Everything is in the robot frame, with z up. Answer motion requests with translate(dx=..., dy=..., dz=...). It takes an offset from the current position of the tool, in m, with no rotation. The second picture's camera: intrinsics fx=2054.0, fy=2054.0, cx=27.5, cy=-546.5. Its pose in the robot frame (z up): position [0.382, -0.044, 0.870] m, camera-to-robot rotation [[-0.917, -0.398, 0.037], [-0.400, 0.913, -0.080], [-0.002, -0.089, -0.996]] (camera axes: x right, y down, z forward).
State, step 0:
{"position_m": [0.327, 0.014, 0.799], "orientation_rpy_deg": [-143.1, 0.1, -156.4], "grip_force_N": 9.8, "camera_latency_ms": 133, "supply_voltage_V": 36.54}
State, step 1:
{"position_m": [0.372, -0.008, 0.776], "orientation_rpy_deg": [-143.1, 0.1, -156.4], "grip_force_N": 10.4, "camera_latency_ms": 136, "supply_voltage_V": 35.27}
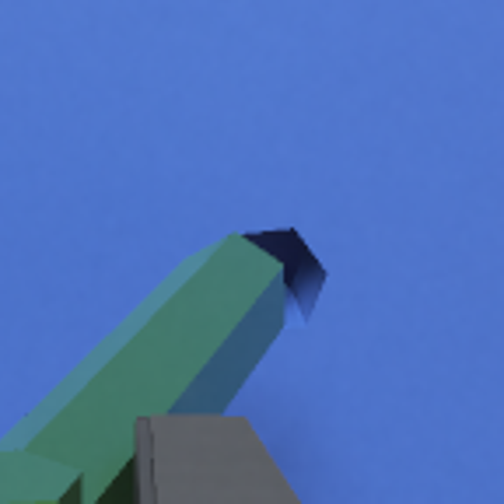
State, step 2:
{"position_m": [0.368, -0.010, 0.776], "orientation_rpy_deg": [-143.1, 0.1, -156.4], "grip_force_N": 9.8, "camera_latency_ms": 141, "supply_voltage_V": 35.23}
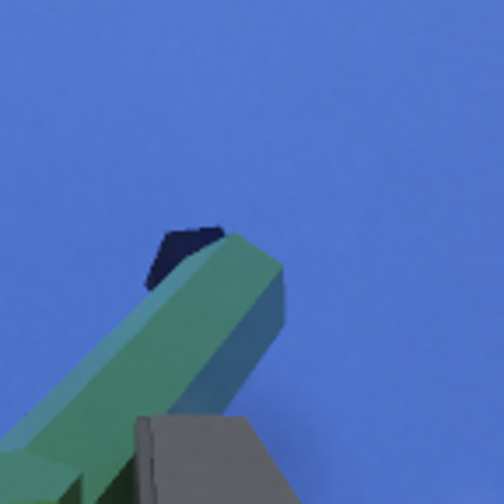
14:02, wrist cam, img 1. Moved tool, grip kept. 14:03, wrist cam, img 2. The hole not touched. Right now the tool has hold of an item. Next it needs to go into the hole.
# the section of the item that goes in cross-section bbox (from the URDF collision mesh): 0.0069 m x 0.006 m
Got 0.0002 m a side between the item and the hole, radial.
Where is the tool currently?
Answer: [0.368, -0.010, 0.776]
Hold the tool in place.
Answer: translate(dx=0.000, dy=0.000, dz=0.000)
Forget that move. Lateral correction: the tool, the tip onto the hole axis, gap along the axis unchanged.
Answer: translate(dx=0.000, dy=0.003, dz=0.000)
